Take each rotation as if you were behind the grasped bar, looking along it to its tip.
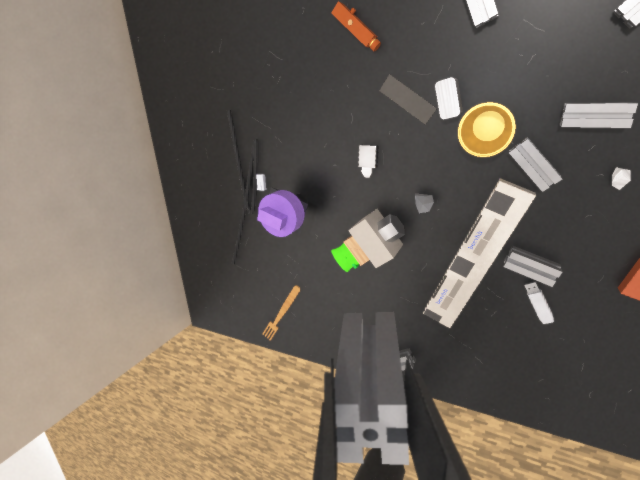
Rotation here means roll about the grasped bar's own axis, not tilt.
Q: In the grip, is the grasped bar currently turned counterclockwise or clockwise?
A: Counterclockwise
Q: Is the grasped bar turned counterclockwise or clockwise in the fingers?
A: Counterclockwise
